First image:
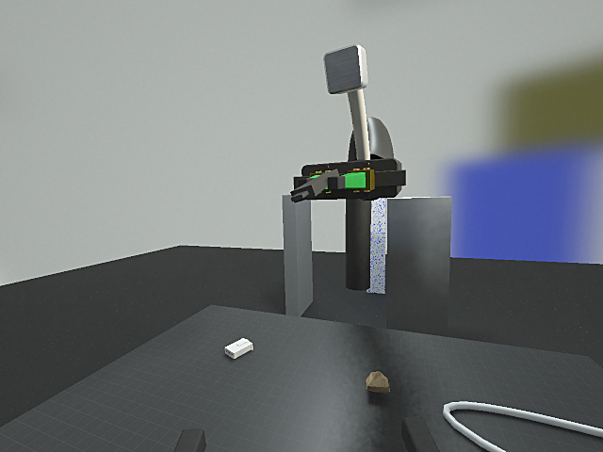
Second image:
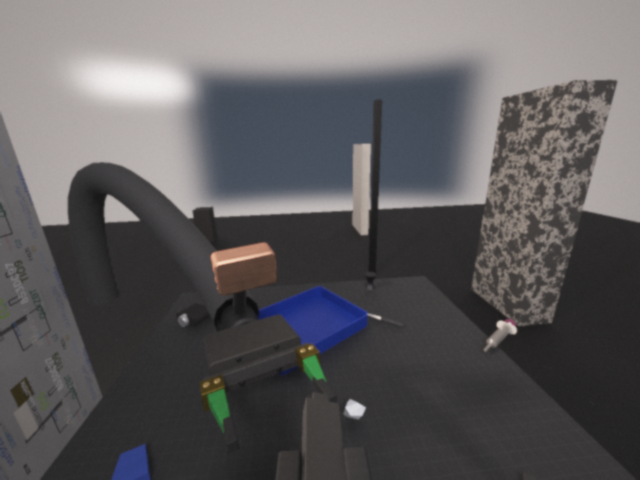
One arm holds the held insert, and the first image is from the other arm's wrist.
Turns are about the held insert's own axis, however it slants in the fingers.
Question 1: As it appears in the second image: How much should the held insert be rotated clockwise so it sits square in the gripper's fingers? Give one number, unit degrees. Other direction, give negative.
-14.7
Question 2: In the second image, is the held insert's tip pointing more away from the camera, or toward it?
Away
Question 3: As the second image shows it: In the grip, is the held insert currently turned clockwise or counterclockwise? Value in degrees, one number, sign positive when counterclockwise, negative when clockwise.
-14.7
